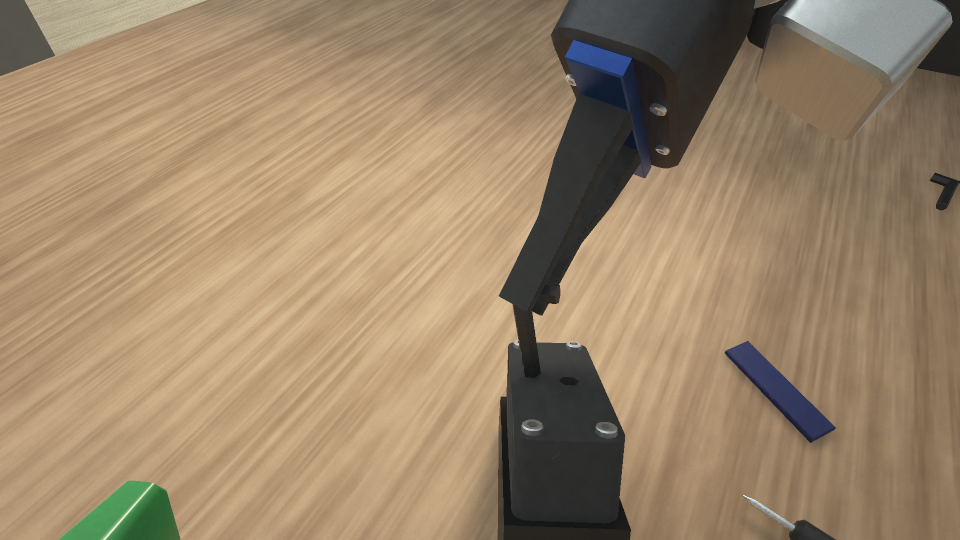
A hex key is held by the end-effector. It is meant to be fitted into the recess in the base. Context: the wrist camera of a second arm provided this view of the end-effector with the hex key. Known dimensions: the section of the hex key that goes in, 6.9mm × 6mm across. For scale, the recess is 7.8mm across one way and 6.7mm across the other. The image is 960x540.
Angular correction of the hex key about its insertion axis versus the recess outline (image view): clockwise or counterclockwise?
counterclockwise
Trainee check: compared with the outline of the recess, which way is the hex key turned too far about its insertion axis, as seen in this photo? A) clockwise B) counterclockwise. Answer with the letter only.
A
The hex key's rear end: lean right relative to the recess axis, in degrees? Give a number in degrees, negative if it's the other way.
-8
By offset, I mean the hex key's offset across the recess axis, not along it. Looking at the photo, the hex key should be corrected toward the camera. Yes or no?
Yes
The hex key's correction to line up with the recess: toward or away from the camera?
Toward
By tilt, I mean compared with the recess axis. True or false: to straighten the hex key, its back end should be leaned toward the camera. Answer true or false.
false
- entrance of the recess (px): (569, 381)
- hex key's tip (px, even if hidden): (532, 372)
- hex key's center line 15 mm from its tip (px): (527, 342)
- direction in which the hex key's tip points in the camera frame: [0.16, 0.83, 0.53]
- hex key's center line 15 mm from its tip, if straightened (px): (534, 335)
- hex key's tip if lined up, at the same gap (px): (569, 378)
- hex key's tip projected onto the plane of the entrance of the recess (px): (532, 375)
